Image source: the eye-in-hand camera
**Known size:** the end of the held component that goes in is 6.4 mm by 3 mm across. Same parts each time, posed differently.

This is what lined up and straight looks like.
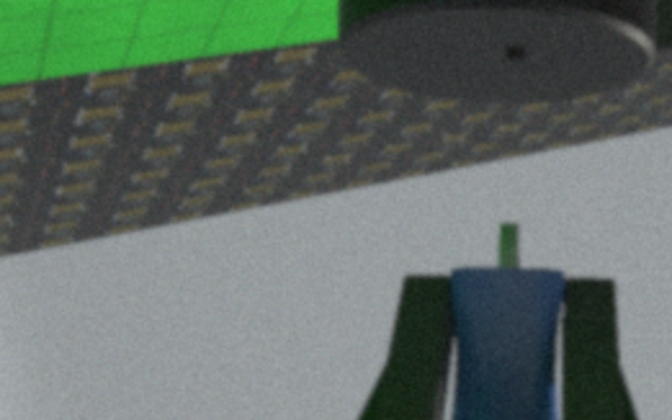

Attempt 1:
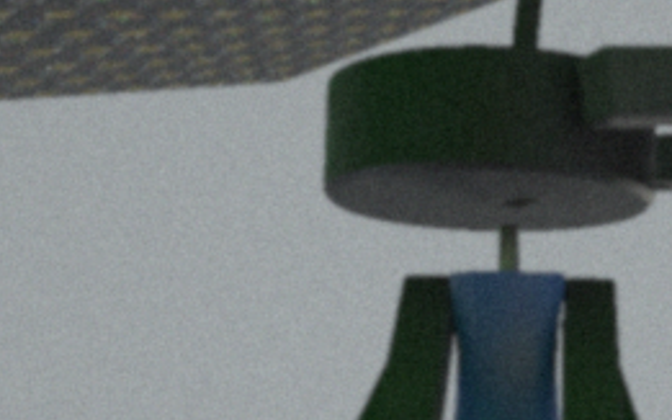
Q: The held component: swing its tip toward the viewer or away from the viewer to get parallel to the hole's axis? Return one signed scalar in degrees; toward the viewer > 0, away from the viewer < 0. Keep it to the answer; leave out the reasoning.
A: -2
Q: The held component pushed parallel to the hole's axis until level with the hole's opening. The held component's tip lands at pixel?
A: (509, 206)

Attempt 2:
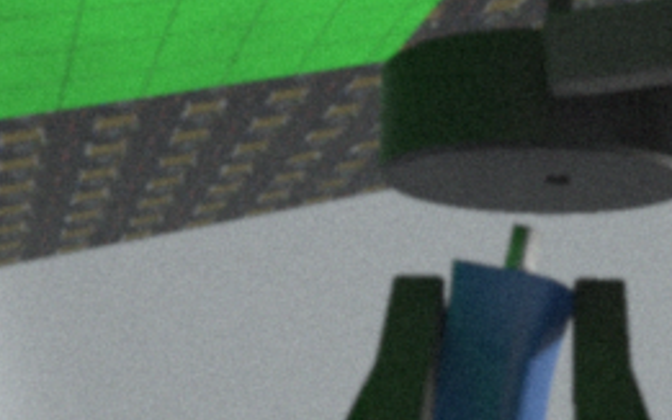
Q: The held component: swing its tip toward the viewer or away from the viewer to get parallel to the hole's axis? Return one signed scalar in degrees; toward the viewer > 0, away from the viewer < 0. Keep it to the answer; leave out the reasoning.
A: -1
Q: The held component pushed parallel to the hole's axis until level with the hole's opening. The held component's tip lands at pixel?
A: (529, 179)

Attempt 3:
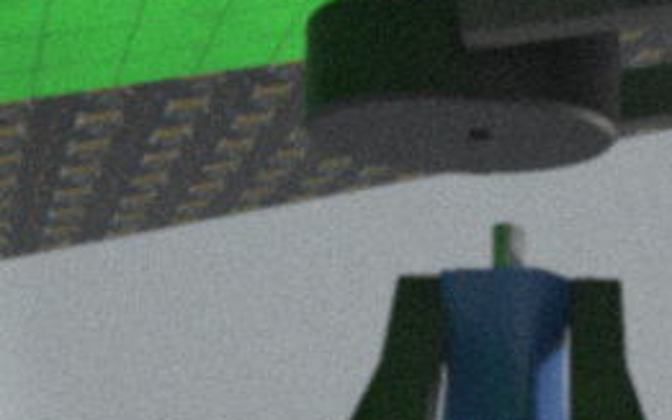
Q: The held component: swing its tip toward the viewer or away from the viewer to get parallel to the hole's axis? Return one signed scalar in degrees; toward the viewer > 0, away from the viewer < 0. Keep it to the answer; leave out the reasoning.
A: 0
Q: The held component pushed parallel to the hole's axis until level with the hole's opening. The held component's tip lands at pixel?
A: (511, 131)

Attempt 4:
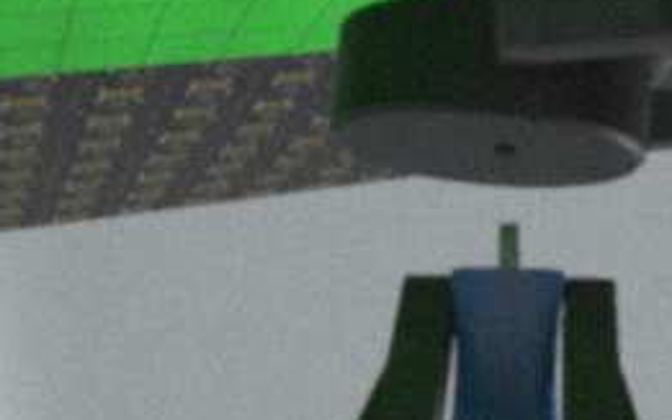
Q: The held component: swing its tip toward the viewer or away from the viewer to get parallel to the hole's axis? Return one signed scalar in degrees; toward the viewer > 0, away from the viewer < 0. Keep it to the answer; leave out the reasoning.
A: 0
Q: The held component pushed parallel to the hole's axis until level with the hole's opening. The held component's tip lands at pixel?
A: (516, 147)

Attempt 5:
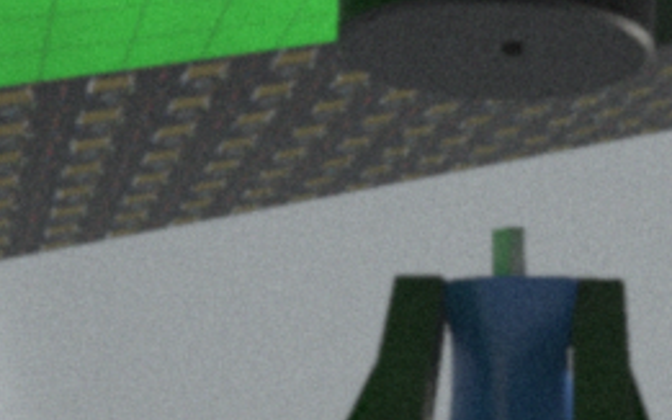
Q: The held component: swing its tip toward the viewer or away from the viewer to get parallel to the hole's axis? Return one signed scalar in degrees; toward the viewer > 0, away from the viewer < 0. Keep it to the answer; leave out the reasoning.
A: -5
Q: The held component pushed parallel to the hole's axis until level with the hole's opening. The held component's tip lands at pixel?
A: (512, 46)

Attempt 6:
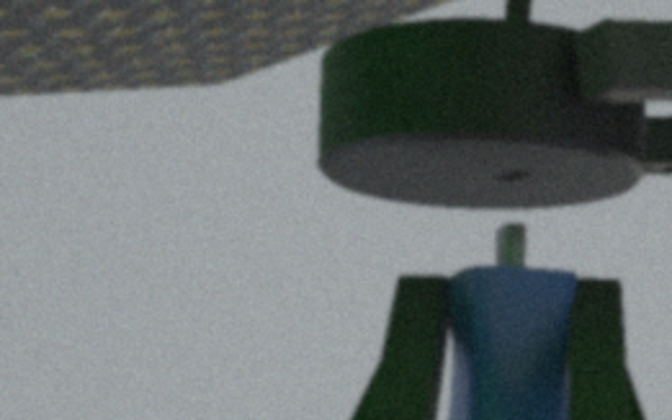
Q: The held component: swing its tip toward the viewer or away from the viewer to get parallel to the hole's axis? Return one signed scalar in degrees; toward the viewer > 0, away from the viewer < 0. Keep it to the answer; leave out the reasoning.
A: 0
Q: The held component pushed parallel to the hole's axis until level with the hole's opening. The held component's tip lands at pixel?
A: (511, 179)

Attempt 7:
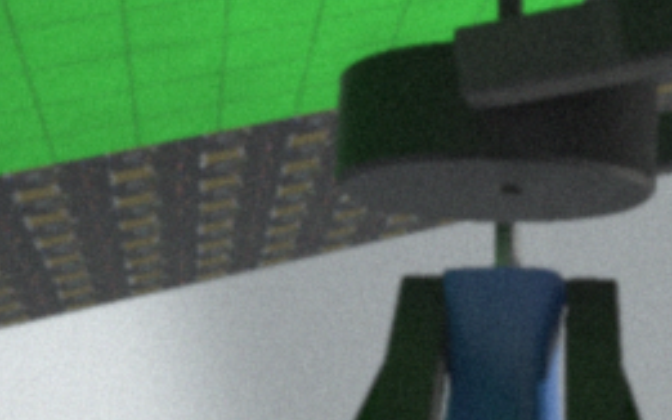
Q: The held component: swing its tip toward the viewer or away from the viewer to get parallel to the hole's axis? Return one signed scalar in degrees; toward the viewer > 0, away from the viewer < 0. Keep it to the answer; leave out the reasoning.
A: 0
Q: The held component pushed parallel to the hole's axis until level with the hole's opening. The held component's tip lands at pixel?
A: (509, 189)
